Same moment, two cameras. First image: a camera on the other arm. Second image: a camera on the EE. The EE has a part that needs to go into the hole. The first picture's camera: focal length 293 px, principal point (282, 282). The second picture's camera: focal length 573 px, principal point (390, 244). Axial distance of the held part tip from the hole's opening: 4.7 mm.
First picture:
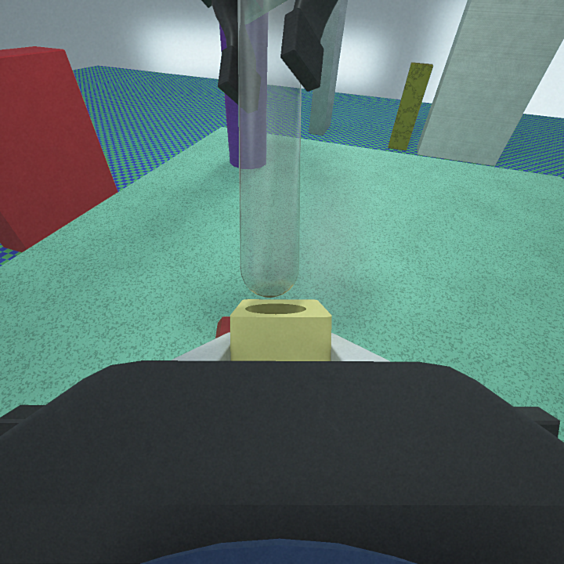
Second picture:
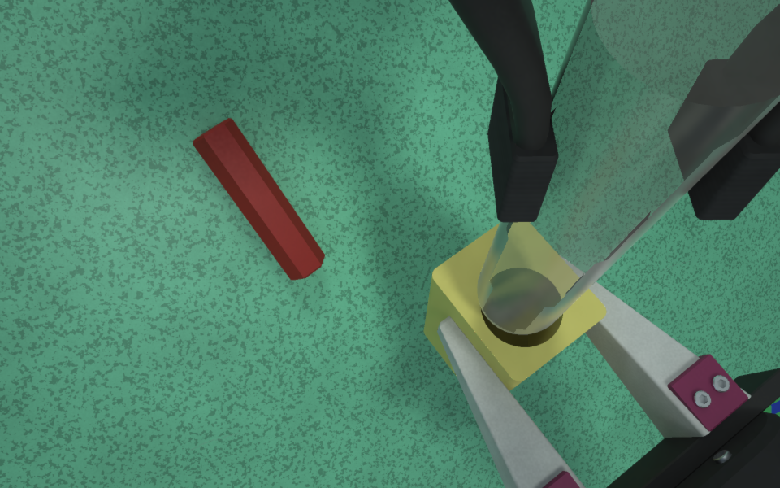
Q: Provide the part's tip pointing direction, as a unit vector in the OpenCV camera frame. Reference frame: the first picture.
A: [0.00, 1.00, 0.09]
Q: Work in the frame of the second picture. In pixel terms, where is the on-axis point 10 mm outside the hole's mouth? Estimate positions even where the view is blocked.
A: (528, 297)
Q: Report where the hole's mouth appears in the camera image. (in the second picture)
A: (521, 306)
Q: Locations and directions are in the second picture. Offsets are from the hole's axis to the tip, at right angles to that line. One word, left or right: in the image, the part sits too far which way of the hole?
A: left
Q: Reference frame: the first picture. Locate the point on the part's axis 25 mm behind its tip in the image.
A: (269, 237)
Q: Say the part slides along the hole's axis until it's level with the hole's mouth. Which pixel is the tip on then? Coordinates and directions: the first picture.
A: (269, 307)
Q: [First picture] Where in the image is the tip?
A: (269, 296)
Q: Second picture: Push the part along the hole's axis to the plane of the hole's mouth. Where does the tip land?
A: (510, 306)
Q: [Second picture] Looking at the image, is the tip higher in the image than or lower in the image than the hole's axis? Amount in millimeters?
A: 0.1 mm higher
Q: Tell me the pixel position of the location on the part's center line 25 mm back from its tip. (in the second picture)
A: (530, 276)
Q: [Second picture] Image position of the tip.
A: (513, 302)
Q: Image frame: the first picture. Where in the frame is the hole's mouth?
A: (275, 308)
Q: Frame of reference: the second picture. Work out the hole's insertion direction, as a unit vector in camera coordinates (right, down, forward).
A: [0.02, 0.37, 0.93]
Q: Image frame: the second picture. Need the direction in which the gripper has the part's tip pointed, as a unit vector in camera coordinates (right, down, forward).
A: [0.02, 0.37, 0.93]
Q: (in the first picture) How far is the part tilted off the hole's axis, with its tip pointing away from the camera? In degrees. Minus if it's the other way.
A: 0
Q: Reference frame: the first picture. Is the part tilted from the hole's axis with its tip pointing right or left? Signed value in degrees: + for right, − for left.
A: 0
